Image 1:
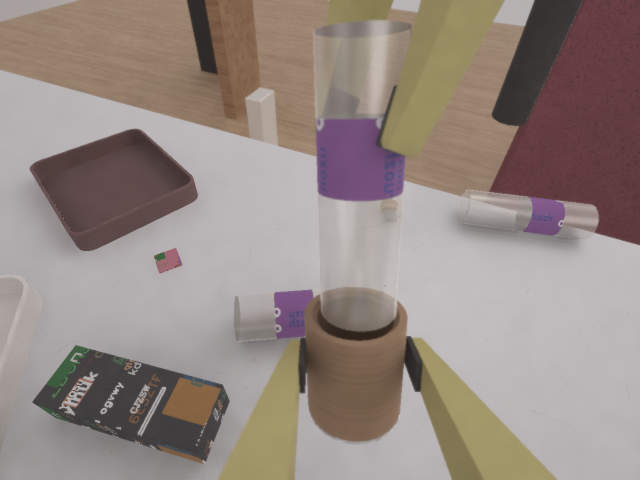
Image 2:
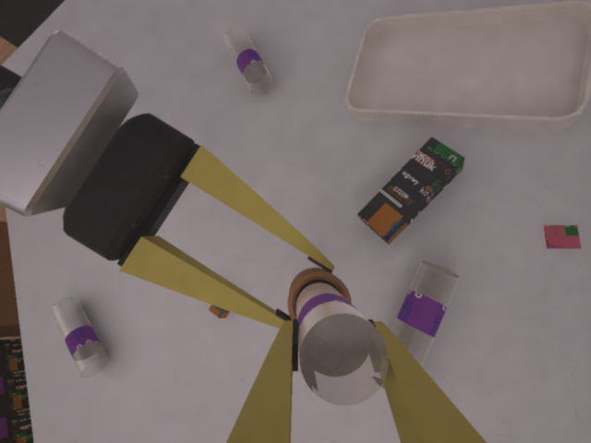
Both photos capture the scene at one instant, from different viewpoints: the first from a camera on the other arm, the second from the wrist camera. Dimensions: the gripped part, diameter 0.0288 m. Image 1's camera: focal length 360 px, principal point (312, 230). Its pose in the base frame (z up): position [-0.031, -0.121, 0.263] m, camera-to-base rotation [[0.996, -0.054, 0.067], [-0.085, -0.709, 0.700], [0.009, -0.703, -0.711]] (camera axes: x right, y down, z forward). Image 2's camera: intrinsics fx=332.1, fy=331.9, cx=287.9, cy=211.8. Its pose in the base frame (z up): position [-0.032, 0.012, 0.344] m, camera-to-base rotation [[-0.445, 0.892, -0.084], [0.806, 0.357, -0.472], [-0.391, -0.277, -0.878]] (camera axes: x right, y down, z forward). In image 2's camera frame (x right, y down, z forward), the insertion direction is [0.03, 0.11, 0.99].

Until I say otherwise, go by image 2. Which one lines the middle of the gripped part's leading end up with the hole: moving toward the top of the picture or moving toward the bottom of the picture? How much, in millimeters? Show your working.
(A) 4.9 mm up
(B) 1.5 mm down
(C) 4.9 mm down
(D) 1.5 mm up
Tip at (319, 306), hole at (319, 304)
Gap along the axis ≈ 0.3 mm
Pushed straight in, it lands at (319, 306)
Its miss has a component of 2.5 px toward the bottom of the picture
Scale that way ≈ 1.67 px/mm
Offset = 2.5 / 1.67 = 1.5 mm
Final answer: D
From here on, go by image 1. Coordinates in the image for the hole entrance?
(355, 312)
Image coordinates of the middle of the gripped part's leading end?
(358, 310)
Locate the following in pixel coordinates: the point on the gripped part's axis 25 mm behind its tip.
(358, 251)
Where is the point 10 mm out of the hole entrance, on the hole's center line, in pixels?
(355, 290)
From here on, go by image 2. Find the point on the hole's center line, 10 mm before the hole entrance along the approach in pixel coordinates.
(320, 306)
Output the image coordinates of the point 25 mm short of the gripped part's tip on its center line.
(323, 314)
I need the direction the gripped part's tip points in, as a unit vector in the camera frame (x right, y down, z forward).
[0.01, 0.11, 0.99]
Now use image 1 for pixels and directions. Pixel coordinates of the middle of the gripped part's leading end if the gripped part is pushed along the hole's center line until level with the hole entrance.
(358, 311)
